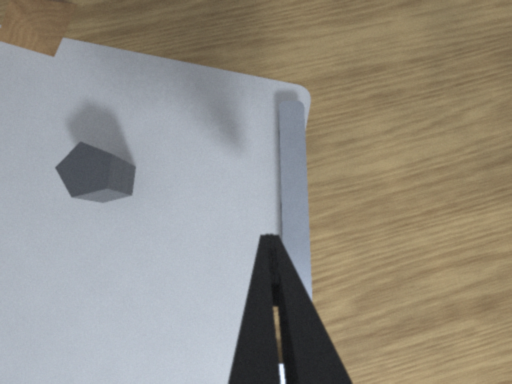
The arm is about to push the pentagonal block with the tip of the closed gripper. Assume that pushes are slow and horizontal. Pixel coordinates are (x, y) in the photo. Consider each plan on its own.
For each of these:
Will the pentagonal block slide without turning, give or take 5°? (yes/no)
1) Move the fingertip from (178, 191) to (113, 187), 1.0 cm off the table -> no
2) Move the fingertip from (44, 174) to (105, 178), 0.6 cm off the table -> yes
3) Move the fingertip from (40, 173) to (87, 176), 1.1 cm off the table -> yes
